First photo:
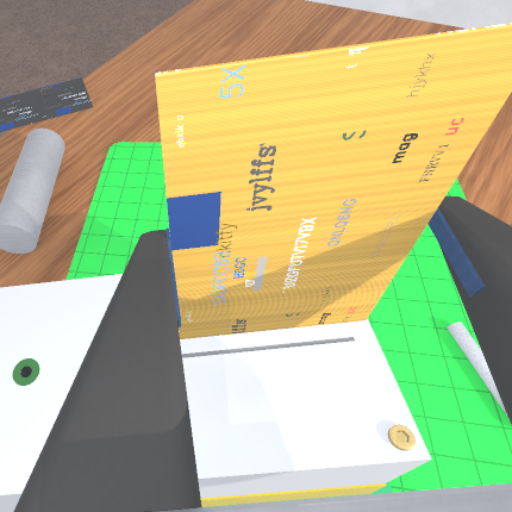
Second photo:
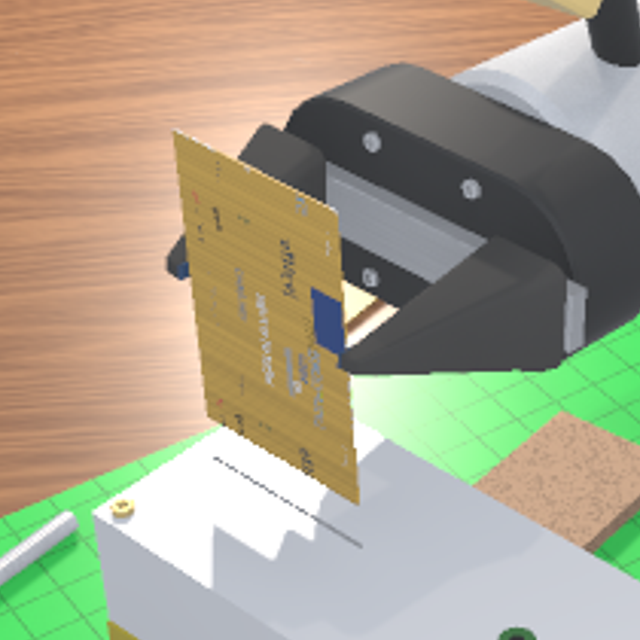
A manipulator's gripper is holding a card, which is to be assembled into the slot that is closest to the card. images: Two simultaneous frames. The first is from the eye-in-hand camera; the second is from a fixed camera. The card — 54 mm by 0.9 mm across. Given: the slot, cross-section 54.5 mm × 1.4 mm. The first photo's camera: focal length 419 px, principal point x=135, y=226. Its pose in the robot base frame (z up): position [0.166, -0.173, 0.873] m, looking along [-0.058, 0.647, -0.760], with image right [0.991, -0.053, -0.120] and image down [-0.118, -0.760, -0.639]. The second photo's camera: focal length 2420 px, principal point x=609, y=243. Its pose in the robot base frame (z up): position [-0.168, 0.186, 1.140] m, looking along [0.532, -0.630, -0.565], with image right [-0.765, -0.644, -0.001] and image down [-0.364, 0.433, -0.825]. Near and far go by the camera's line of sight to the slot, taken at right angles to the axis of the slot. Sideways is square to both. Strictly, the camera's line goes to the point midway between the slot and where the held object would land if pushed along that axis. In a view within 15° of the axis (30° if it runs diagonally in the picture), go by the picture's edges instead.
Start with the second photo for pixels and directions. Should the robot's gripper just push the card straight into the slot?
Yes. It's lined up and straight, so slide it straight in.
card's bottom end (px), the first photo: x=271, y=328
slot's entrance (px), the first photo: x=266, y=347
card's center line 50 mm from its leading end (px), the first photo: x=302, y=217
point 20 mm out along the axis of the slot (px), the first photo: x=275, y=317
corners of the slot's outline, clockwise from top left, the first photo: x=184, y=353, x=350, y=337, x=351, y=341, x=184, y=357
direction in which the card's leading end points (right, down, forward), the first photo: [0.12, 0.64, 0.76]
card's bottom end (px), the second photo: x=281, y=459
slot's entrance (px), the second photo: x=285, y=500
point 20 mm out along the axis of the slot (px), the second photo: x=279, y=438
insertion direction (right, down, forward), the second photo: [0.00, 0.82, 0.57]
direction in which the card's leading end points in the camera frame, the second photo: [0.00, 0.82, 0.57]
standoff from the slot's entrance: 13.3 mm
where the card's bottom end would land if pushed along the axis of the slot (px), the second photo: x=285, y=500
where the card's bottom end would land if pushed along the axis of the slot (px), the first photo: x=266, y=347
